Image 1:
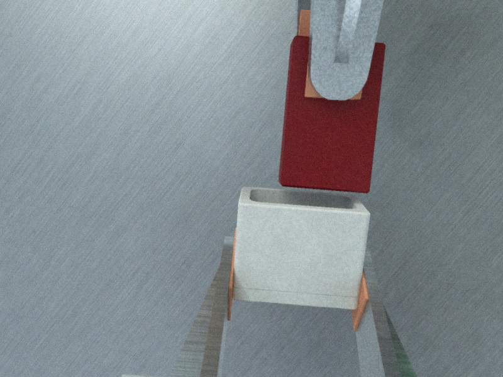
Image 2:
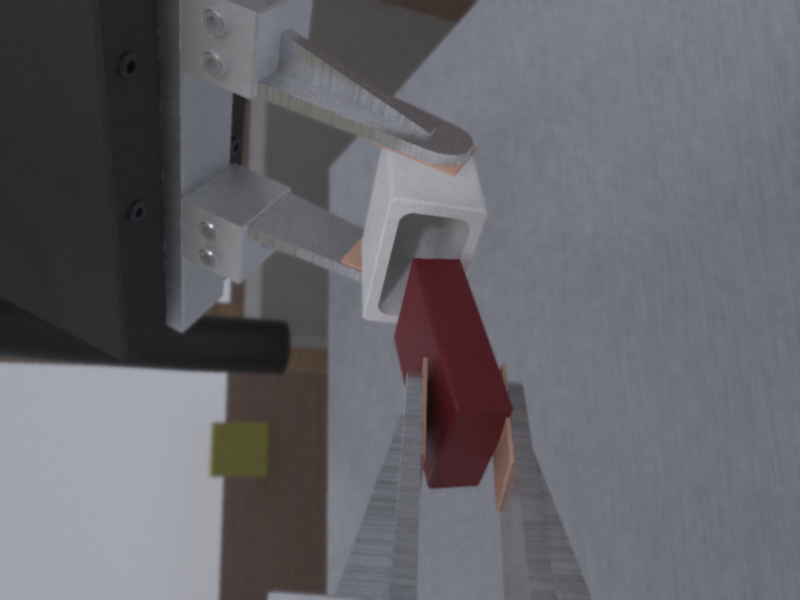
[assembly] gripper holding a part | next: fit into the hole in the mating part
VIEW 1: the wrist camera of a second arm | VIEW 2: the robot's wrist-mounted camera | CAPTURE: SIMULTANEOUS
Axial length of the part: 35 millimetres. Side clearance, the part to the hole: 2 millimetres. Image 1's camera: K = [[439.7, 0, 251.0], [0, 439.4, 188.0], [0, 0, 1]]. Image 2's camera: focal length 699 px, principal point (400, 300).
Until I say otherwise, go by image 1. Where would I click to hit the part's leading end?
(322, 188)
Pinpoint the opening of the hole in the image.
(301, 198)
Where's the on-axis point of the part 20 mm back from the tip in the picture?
(330, 106)
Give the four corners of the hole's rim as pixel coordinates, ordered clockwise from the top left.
(250, 188), (348, 196), (358, 209), (249, 201)
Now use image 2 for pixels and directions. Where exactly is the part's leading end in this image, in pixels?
(425, 299)
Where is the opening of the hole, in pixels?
(421, 269)
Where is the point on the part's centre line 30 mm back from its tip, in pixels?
(461, 427)
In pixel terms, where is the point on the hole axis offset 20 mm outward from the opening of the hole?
(430, 346)
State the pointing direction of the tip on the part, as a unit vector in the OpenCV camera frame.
[-0.17, -0.69, 0.70]
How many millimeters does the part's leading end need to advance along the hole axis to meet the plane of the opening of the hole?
2.6 mm
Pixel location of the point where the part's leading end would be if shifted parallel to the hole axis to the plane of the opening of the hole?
(424, 289)
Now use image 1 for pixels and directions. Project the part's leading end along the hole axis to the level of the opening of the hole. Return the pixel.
(320, 198)
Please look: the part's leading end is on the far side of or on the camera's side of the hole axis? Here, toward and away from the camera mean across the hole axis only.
Far side
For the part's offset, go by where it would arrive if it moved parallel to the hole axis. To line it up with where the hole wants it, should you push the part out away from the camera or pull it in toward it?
Pull in
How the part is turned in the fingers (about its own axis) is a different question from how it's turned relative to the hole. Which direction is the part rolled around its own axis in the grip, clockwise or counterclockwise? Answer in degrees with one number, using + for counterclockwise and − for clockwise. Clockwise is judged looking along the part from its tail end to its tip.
-7
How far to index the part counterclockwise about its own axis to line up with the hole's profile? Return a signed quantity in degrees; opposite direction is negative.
-2
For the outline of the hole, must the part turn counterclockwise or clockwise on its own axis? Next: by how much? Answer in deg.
Clockwise, 2 degrees
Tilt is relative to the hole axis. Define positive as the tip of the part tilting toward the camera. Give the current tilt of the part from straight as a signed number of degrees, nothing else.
7
